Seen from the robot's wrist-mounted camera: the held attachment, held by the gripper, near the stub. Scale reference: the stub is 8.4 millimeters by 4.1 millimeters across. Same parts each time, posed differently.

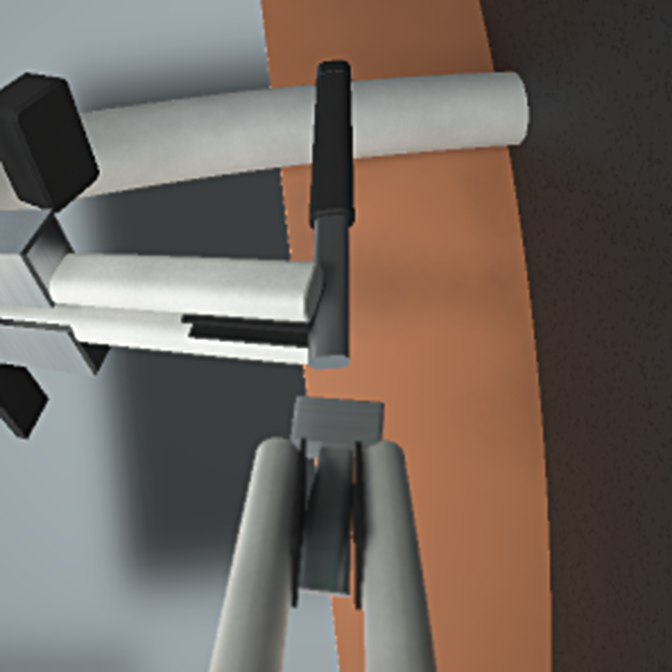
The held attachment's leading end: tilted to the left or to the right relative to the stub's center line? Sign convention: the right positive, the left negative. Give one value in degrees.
5
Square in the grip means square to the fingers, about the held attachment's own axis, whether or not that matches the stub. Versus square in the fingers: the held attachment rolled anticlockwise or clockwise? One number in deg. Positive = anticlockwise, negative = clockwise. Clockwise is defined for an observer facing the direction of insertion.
5
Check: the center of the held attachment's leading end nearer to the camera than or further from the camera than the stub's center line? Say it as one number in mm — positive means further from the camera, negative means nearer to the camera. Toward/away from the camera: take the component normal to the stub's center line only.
1.0
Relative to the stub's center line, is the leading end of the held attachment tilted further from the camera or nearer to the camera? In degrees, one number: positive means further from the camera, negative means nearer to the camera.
-15
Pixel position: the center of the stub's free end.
x=328, y=362
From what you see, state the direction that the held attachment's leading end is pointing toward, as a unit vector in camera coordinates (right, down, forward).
[0.13, -0.88, 0.46]

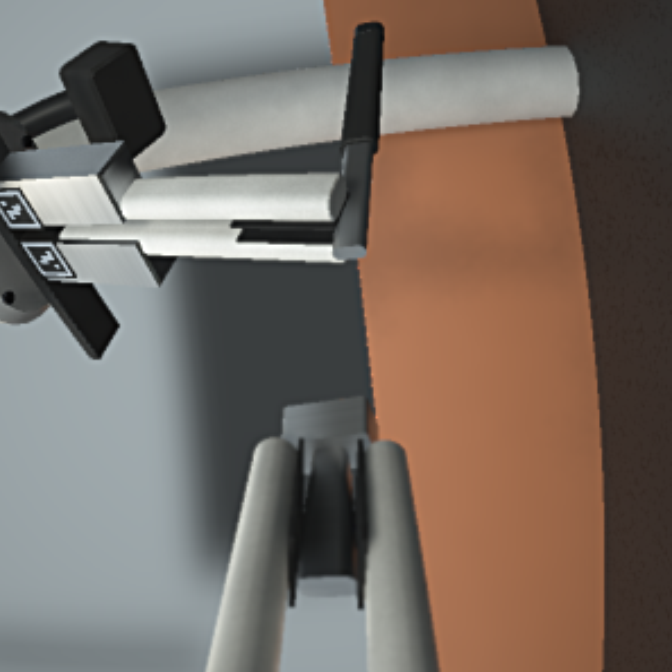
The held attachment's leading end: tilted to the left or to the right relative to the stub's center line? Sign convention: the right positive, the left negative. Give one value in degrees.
-4
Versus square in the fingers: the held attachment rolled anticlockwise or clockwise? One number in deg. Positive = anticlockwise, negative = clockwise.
16
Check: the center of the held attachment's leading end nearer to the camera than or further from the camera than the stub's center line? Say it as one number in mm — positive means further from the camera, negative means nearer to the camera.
0.0
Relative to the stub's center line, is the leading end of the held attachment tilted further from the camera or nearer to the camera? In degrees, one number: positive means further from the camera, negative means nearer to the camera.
1
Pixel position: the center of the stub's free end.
x=349, y=253
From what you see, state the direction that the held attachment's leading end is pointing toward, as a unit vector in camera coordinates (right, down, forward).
[0.05, -0.72, 0.69]

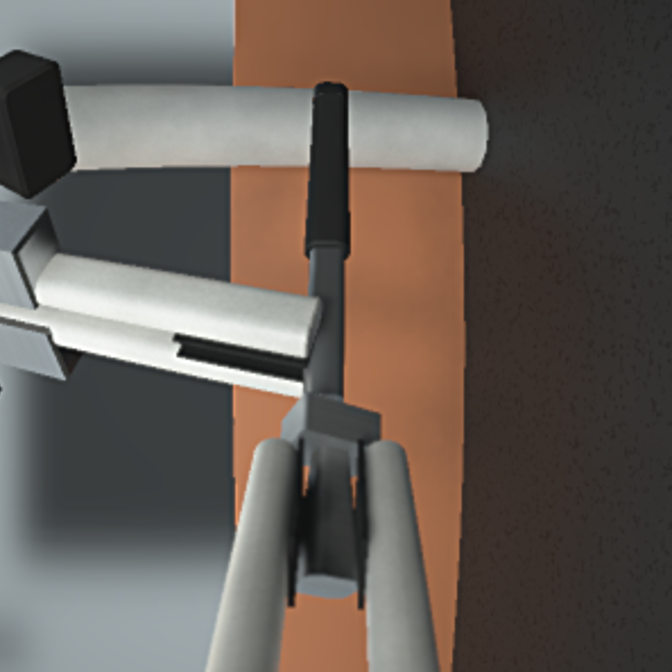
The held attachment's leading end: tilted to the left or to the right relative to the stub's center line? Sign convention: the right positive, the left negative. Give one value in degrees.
0
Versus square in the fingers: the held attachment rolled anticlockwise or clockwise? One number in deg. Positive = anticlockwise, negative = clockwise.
-26
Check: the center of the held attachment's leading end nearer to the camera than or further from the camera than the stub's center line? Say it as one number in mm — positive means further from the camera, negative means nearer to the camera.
-1.3
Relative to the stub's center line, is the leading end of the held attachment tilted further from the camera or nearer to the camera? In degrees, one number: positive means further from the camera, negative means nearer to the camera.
0
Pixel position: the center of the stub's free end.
x=323, y=400
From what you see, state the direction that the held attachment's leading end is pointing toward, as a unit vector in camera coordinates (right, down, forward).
[0.05, -0.72, 0.69]

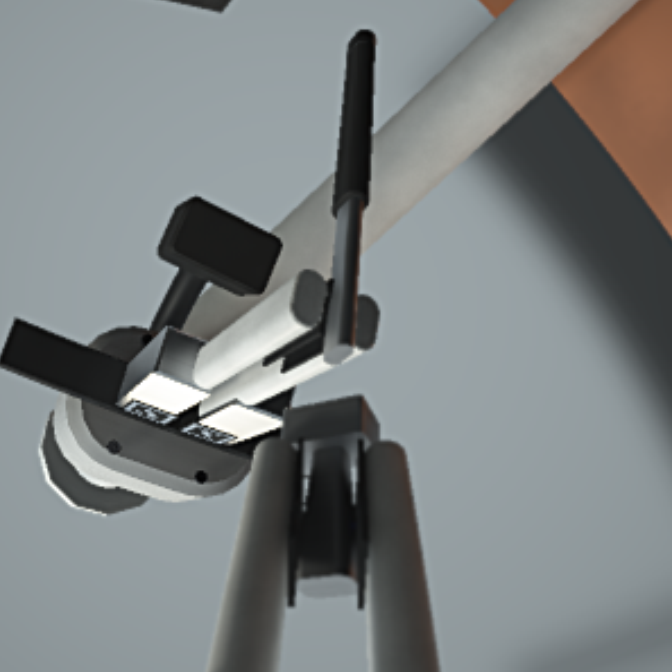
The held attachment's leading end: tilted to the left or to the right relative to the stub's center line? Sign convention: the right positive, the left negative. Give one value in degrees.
-3
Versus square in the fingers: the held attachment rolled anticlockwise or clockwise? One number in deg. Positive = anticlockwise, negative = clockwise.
21
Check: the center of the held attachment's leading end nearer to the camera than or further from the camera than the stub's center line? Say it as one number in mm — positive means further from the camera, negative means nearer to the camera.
-0.1
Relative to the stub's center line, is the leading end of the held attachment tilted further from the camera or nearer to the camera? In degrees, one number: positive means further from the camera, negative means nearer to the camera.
5
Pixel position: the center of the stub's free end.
x=338, y=355
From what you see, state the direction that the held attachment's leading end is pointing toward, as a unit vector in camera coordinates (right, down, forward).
[0.05, -0.72, 0.69]

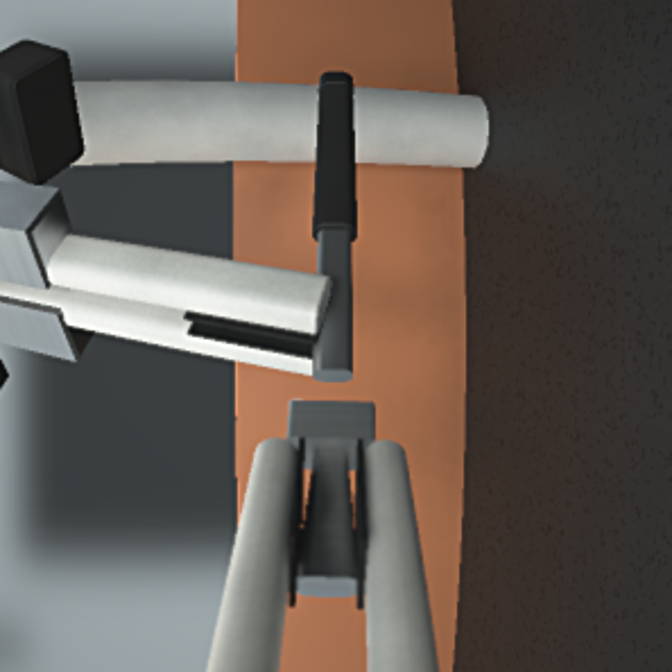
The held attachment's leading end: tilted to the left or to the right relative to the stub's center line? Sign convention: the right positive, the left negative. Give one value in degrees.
0
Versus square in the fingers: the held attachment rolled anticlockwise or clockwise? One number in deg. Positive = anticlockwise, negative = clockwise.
0
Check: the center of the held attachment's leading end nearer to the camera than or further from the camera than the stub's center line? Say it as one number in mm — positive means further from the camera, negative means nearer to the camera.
0.0
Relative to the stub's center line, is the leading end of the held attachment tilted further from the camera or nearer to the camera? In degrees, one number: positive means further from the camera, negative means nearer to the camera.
0
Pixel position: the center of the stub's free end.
x=332, y=375
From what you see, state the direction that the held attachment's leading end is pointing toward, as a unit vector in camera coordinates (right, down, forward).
[0.05, -0.72, 0.69]

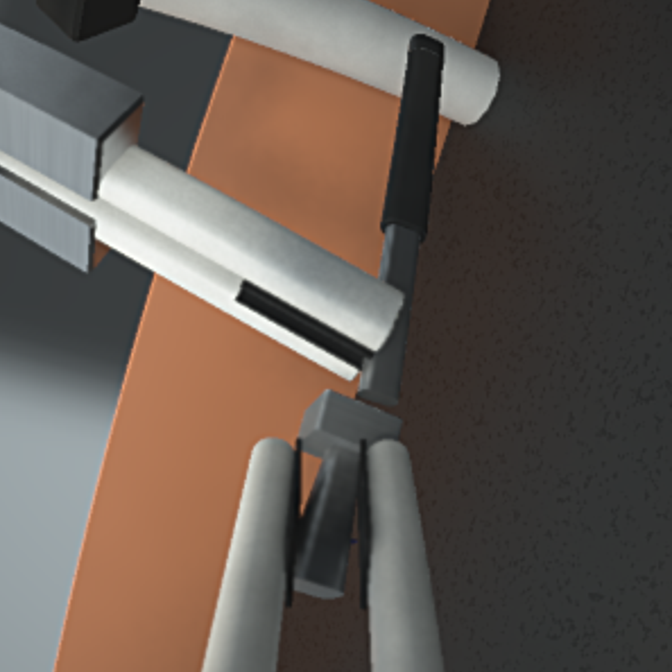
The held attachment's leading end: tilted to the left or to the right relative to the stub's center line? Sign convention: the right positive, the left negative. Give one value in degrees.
3
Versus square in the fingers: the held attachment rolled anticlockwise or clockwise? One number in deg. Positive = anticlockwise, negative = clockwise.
-23
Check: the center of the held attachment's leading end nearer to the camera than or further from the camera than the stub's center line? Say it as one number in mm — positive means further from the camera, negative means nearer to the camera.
-1.0
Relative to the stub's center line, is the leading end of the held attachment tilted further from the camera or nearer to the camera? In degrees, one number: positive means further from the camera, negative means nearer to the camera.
1
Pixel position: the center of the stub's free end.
x=377, y=397
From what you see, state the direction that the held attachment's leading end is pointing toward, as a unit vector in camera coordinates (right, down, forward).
[0.25, -0.78, 0.57]

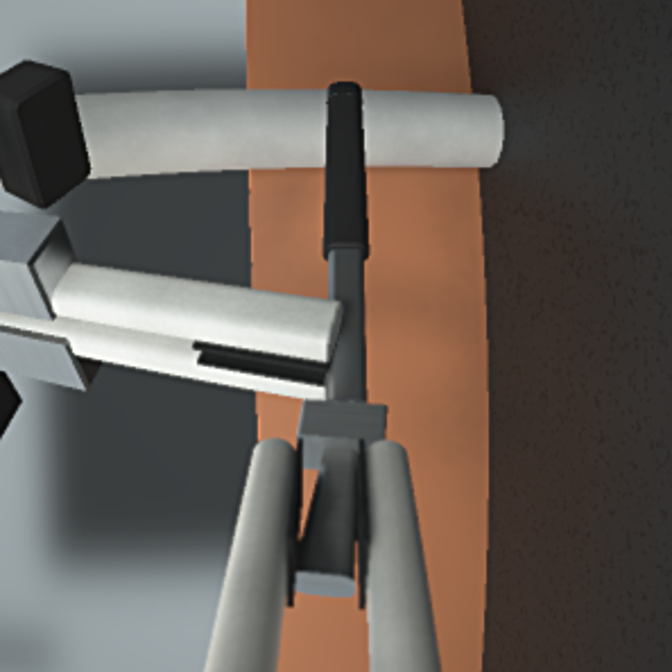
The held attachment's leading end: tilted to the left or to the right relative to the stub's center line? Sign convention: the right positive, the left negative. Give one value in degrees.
5
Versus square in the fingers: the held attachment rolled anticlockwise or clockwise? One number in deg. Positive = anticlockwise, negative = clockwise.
2
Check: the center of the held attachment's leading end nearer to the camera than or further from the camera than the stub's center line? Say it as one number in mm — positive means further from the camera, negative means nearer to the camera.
0.1
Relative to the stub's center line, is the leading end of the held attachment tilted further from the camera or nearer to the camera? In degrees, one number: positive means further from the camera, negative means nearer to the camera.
2
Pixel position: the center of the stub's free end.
x=345, y=404
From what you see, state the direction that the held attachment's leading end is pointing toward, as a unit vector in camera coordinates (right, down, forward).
[0.15, -0.70, 0.70]

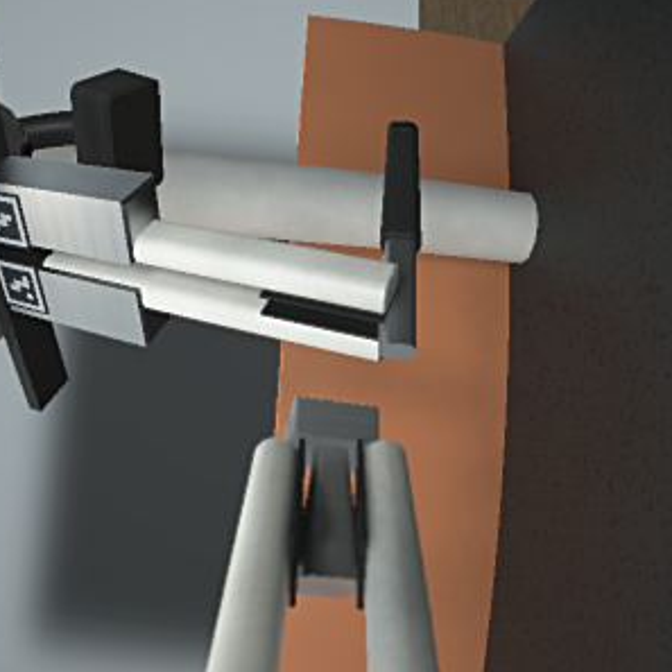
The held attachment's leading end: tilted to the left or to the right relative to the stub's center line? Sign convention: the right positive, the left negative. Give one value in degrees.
-5
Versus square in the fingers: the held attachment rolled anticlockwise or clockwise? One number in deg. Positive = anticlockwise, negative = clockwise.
-11
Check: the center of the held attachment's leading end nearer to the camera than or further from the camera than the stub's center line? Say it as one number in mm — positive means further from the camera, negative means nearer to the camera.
0.3
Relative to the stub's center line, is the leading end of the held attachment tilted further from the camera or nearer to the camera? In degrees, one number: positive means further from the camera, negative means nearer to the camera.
-9
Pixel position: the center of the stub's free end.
x=396, y=351
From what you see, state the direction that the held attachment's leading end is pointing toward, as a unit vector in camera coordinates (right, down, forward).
[0.05, -0.72, 0.69]
